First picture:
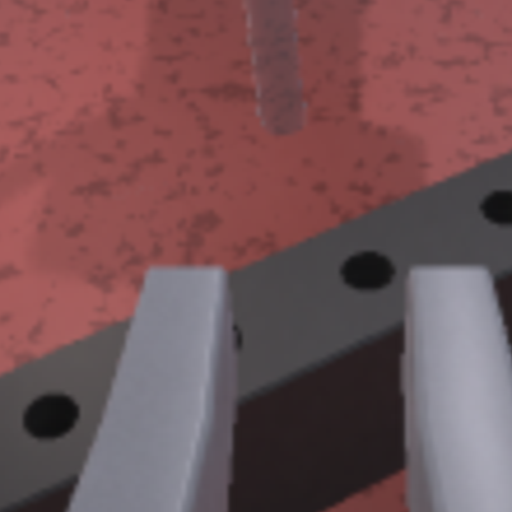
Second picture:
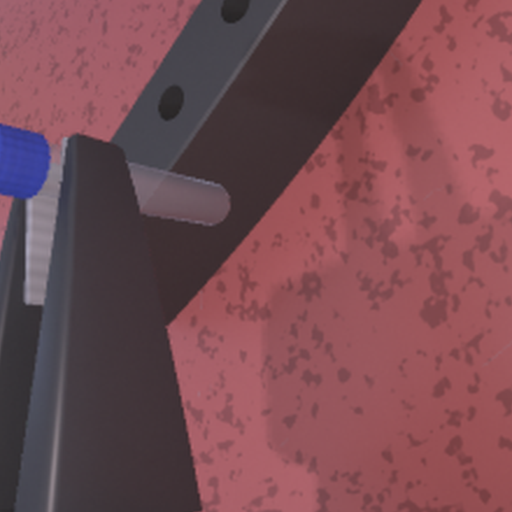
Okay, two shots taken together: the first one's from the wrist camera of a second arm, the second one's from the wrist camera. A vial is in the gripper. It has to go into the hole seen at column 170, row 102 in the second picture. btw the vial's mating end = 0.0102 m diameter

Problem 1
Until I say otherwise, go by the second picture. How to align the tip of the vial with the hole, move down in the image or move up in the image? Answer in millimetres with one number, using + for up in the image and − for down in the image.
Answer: 22
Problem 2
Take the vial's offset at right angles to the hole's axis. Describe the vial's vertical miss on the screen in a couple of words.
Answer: Too far down
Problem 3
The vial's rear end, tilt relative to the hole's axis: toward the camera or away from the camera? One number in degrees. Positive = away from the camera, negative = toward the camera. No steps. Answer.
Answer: -3
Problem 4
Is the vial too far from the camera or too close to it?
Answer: Too close to the camera, by 38 mm.
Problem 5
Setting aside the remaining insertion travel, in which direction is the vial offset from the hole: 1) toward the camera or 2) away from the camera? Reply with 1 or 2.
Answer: 1
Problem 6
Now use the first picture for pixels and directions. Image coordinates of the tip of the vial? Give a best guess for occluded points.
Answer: [283, 123]
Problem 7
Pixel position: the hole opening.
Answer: [367, 271]
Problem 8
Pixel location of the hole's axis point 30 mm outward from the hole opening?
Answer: [364, 160]
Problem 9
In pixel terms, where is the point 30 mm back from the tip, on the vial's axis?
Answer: [270, 9]
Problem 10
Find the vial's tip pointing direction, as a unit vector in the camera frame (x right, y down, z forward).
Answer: [0.06, 0.72, 0.70]
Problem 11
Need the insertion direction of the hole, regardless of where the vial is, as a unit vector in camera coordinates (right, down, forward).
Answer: [0.03, 0.68, 0.73]
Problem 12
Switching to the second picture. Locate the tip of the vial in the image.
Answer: [215, 205]
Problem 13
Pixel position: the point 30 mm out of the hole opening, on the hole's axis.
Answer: [91, 72]
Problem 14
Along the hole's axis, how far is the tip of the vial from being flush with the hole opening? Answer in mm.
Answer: 7 mm
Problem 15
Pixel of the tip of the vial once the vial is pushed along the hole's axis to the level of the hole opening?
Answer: [233, 209]
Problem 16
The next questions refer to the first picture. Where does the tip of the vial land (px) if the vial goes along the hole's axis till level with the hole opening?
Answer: [285, 147]
